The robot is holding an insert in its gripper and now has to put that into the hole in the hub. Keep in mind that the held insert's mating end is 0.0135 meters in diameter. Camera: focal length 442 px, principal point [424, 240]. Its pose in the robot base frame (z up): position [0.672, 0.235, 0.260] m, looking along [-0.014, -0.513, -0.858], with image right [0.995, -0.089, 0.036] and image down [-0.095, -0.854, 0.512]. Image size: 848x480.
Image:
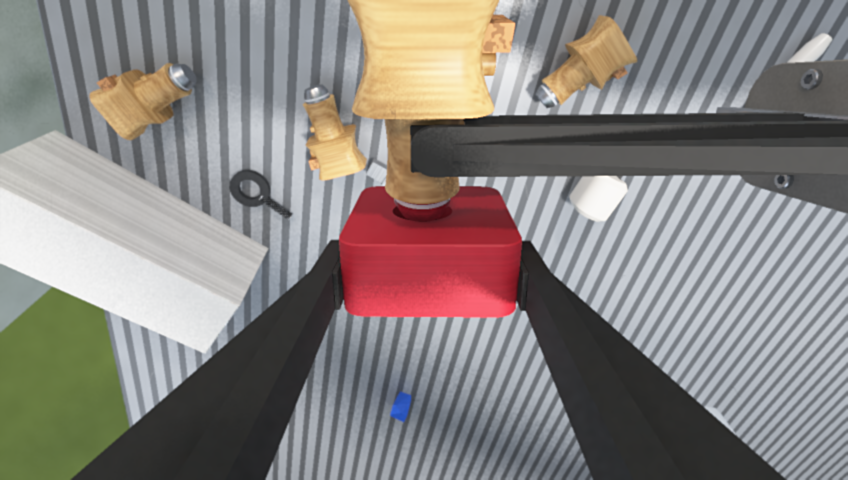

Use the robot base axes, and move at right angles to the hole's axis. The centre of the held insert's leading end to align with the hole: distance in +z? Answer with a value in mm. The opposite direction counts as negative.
-5

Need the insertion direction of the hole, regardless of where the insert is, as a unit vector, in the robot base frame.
[-0.09, -0.99, 0.14]

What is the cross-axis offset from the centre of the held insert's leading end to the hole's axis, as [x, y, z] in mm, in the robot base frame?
[0.1, -0.8, -5.5]

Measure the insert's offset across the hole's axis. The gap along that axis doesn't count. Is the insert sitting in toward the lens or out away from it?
in

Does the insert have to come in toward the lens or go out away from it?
out

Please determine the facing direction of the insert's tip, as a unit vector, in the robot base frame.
[-0.09, -0.99, -0.06]

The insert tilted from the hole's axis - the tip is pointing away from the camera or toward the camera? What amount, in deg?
11° away

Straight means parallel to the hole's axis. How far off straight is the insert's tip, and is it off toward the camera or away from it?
11°, away from the camera
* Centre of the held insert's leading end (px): [422, 210]
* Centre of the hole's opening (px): [422, 210]
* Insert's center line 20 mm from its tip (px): [422, 131]
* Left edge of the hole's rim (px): [392, 210]
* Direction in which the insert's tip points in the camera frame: [0.00, 0.83, 0.56]
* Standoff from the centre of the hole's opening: 2 mm
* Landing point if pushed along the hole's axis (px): [422, 217]
